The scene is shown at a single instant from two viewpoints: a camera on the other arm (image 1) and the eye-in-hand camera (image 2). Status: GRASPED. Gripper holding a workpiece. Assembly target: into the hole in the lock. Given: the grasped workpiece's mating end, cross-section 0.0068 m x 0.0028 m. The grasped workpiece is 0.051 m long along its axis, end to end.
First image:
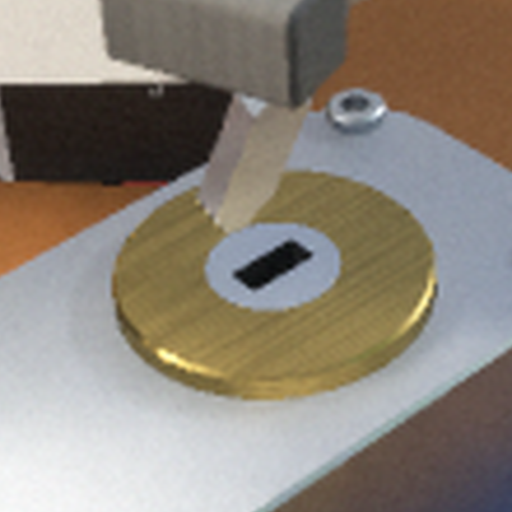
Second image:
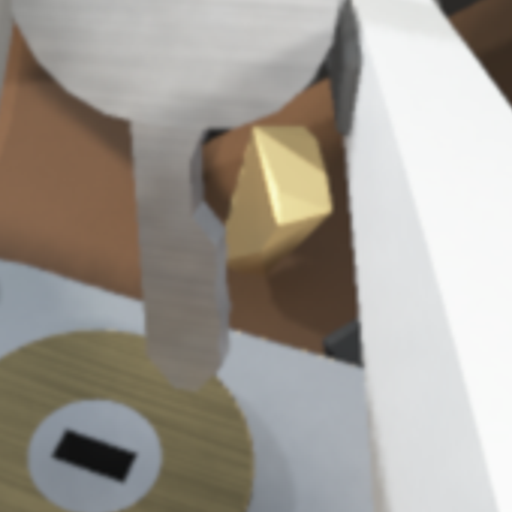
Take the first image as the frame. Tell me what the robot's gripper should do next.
Swing the workpiece's upper end 19.0° left and 8.6° farther from the camera, pivoting on its tip. Shift the workpiece 4 mm right and 8 mm farther from the camera. Then guide it straight in.
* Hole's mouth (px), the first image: (273, 265)
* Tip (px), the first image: (225, 219)
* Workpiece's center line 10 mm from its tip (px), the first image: (256, 138)
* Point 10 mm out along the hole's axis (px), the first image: (266, 180)
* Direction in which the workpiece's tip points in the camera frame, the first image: [-0.35, 0.65, 0.67]
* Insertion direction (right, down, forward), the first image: [-0.01, 0.76, 0.65]
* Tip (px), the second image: (190, 380)
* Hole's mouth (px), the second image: (94, 455)
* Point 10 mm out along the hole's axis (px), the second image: (89, 402)
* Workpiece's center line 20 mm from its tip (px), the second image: (181, 178)
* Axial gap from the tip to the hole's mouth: 12 mm
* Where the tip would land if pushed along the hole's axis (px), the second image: (187, 447)
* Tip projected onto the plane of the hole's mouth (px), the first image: (236, 325)

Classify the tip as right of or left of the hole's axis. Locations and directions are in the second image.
Right
